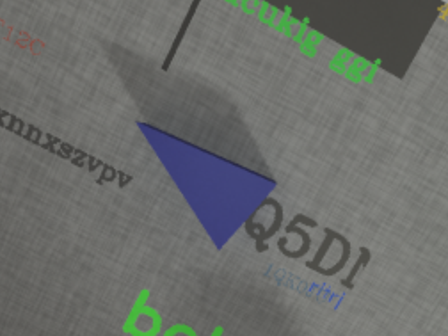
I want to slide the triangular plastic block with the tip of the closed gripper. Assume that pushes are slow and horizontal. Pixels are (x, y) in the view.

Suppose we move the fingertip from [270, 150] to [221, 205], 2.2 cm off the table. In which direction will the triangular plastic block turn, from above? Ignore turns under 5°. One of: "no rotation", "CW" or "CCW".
CW
